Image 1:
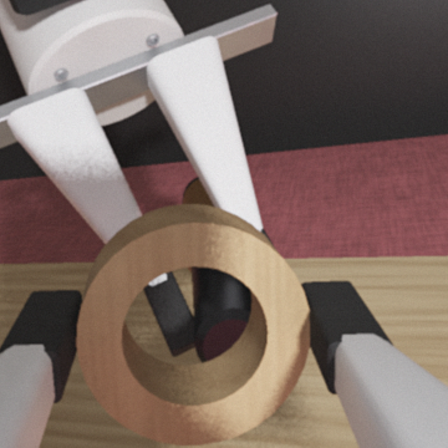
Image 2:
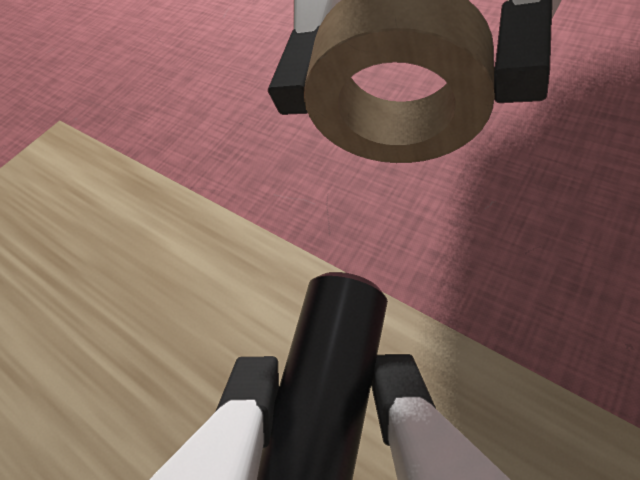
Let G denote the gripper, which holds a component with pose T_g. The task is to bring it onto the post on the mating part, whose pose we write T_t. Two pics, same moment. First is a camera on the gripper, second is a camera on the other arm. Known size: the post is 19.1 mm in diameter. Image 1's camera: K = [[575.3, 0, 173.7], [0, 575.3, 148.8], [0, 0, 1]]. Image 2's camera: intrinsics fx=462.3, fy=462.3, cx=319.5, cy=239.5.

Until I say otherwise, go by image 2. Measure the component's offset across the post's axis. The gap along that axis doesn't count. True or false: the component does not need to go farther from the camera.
False
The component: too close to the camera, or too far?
Too close
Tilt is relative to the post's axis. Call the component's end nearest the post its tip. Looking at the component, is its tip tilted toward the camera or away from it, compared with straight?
away
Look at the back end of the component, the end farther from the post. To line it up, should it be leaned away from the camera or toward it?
Away
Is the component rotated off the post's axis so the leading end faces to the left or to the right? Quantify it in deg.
right, 6°
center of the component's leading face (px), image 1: (187, 304)
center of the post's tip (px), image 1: (233, 347)
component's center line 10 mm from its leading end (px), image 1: (193, 327)
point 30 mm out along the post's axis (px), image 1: (246, 428)
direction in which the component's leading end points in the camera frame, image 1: [-0.07, -0.14, 0.99]
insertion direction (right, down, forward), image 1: [0.01, -0.20, 0.98]
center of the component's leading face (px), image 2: (395, 108)
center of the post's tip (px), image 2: (349, 286)
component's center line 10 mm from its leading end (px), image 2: (399, 73)
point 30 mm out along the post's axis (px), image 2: (374, 185)
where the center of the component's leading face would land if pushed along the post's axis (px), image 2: (366, 228)
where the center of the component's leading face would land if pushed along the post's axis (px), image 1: (186, 246)
